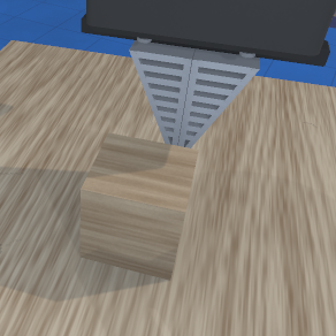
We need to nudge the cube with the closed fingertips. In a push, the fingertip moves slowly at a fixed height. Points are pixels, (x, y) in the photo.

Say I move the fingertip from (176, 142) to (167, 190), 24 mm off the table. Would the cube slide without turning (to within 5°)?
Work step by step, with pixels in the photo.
In the photo, it goes mostly down.
The center of mass is at (138, 204). Projected to the push's height, it's at (140, 190).
The push's line passes right of the center of mass.
Pushing down, right of the center of mass, turns it clockwise.
Answer: No.
